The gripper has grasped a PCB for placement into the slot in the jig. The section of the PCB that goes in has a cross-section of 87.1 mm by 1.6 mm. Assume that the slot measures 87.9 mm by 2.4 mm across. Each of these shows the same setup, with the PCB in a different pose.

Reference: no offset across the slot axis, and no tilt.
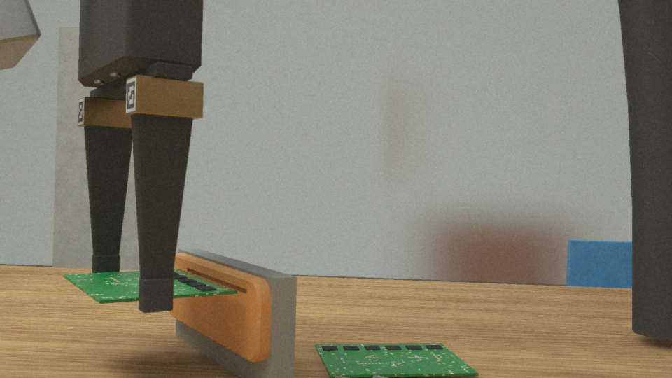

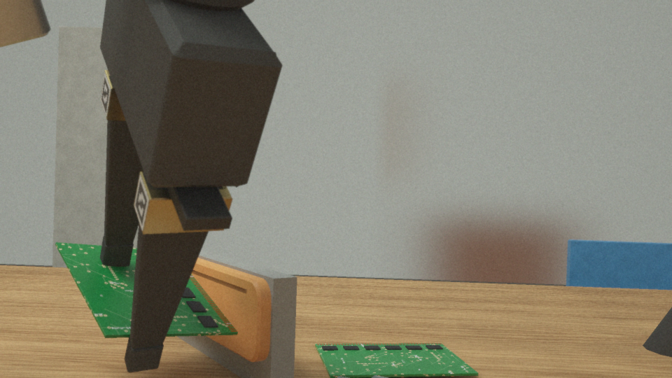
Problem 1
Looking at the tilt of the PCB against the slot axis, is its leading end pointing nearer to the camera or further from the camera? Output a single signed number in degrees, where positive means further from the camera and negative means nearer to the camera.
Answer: 9
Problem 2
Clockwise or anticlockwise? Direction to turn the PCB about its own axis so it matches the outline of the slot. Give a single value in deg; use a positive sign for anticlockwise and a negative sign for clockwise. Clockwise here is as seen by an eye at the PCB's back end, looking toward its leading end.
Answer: 22
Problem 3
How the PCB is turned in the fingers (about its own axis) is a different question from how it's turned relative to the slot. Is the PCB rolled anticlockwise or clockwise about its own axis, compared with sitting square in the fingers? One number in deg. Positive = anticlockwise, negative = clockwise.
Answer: 14
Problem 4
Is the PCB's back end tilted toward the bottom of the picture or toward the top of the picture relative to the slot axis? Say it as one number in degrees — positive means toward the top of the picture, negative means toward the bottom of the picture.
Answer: 5
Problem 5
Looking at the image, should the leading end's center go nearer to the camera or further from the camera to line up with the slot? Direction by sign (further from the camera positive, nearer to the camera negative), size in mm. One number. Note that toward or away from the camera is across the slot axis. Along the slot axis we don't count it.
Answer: 9.2
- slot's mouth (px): [214, 279]
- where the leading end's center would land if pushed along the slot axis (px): [220, 288]

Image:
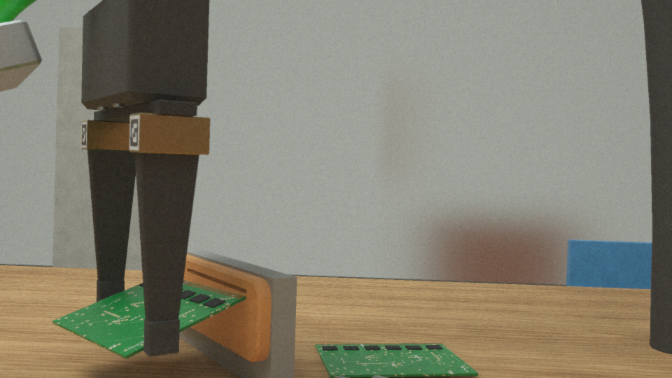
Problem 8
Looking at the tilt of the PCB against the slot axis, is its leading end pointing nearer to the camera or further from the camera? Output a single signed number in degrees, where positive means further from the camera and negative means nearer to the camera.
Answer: 8
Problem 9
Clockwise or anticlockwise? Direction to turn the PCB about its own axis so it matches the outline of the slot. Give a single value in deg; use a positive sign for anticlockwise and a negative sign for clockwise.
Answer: 2
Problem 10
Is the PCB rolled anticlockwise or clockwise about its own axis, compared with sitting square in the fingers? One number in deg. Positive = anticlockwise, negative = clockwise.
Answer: -2
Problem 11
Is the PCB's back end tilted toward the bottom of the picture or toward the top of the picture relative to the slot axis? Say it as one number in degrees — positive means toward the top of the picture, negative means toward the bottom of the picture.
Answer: -19
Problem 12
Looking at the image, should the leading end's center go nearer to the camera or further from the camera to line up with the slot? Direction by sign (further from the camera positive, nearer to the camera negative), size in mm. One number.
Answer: 1.2
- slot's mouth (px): [214, 279]
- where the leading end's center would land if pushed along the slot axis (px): [215, 284]

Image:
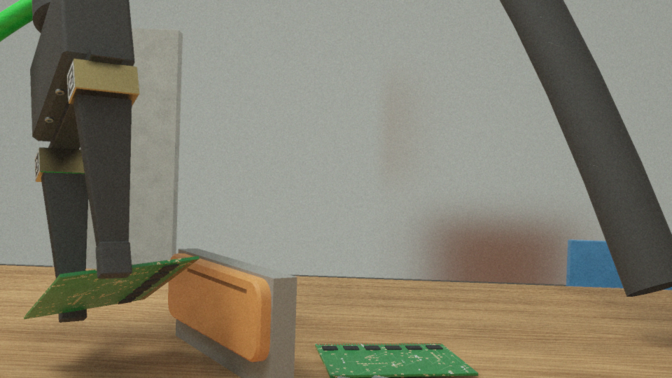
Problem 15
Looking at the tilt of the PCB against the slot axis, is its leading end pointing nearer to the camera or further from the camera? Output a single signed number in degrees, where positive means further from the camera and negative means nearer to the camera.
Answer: 4
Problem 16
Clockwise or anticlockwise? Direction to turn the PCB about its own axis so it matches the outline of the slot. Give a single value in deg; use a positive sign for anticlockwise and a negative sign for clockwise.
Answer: -23
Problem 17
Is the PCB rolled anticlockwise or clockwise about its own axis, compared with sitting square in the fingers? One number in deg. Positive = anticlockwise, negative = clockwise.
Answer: 0
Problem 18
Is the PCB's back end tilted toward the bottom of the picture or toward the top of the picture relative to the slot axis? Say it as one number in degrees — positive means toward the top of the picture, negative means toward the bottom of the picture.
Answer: -5
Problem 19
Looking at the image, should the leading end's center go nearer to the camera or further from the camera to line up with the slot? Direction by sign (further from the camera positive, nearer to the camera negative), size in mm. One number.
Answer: -9.0
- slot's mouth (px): [214, 279]
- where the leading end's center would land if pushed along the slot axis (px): [208, 277]

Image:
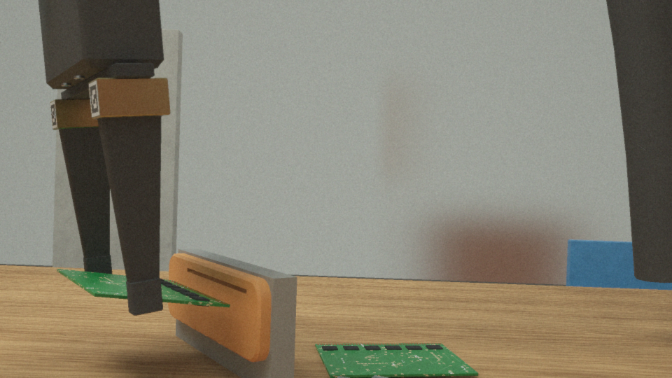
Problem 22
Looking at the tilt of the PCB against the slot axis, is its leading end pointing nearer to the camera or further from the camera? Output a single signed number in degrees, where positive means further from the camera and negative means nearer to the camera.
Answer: 2
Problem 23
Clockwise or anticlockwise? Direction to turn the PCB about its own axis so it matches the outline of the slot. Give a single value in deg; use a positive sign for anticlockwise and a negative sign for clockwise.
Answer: 0
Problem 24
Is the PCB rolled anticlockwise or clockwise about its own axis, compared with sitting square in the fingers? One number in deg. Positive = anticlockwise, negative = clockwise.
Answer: 0
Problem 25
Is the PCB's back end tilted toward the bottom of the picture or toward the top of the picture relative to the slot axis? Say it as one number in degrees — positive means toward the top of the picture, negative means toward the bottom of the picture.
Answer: 9
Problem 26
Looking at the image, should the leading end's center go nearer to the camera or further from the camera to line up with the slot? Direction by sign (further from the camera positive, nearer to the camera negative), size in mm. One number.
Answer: -4.0
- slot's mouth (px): [214, 279]
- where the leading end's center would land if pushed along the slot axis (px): [211, 291]

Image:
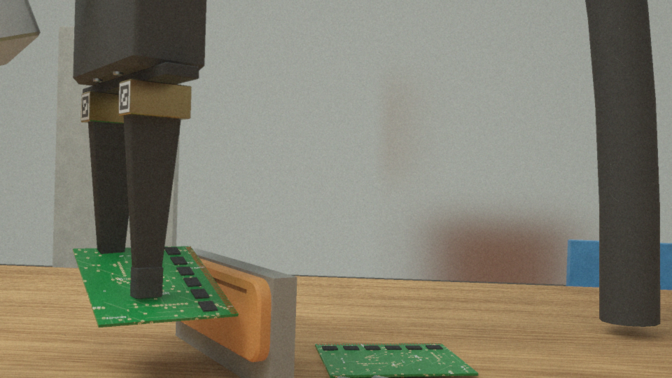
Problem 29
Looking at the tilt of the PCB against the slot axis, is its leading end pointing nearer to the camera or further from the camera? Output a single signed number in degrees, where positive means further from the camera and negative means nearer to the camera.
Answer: -3
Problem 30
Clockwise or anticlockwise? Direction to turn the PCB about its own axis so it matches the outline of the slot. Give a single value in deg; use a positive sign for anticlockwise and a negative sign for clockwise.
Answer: 18
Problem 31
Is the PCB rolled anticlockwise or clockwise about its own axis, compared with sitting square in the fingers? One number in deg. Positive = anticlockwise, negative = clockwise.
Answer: -18
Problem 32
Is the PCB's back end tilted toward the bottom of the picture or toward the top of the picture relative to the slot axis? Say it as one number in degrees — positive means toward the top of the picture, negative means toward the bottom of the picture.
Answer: 1
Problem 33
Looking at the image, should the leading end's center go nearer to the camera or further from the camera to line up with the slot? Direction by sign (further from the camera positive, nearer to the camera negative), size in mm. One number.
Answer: 4.1
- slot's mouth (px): [214, 279]
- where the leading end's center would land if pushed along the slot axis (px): [216, 277]

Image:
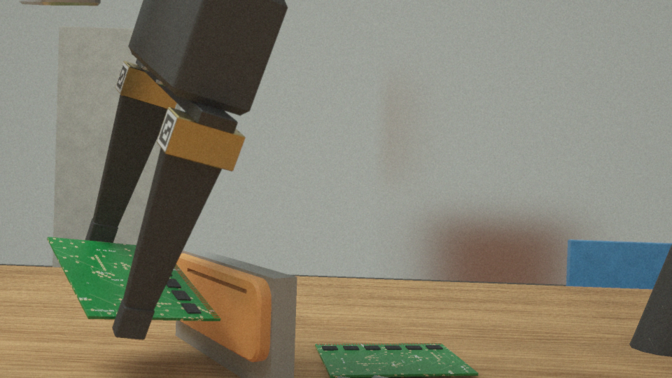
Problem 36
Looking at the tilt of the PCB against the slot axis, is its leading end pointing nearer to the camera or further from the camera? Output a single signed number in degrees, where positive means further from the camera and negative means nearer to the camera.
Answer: 7
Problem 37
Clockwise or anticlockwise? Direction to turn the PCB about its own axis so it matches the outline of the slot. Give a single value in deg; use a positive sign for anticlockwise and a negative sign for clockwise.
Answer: 19
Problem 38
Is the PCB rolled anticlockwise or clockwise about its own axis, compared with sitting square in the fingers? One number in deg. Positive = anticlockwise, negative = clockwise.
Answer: 0
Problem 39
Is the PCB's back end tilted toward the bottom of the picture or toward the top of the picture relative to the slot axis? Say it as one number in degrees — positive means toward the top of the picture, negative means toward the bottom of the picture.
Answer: 6
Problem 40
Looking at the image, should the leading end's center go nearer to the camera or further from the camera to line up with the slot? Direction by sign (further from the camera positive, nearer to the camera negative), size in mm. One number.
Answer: -4.8
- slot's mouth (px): [214, 279]
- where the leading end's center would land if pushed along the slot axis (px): [210, 280]

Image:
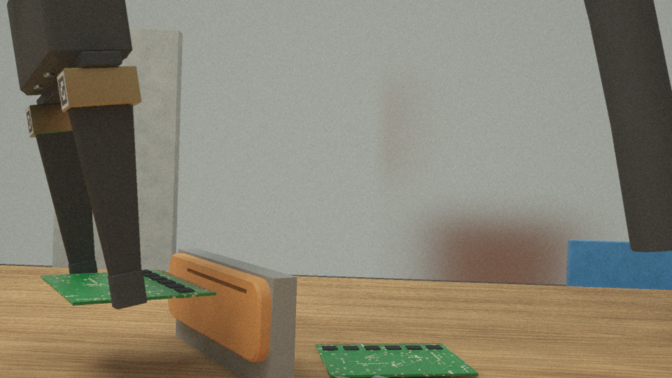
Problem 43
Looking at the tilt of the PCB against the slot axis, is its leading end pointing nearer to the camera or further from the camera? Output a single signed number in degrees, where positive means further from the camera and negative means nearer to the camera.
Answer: 0
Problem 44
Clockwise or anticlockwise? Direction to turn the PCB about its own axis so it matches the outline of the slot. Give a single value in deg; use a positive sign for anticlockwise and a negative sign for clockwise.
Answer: 0
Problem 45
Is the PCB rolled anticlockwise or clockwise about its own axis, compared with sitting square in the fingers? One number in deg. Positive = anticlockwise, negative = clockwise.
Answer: -4
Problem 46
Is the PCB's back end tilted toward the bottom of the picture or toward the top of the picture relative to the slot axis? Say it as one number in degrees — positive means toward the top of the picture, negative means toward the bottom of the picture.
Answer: 0
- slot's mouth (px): [214, 279]
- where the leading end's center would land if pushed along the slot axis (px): [214, 279]
